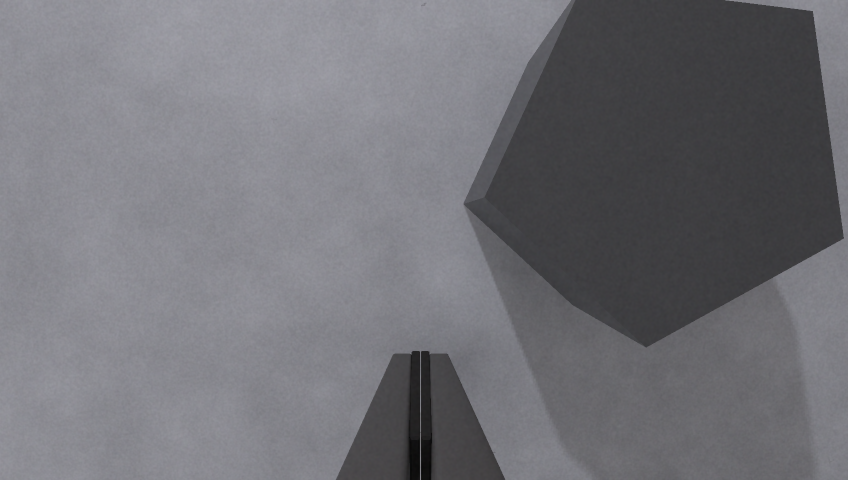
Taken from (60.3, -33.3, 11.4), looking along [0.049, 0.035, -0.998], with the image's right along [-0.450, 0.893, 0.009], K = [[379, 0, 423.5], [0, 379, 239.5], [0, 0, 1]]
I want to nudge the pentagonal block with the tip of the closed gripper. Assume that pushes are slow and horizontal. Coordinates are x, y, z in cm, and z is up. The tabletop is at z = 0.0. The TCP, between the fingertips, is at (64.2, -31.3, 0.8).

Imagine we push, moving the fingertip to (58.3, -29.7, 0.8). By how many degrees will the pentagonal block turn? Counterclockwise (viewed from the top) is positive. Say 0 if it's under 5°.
0
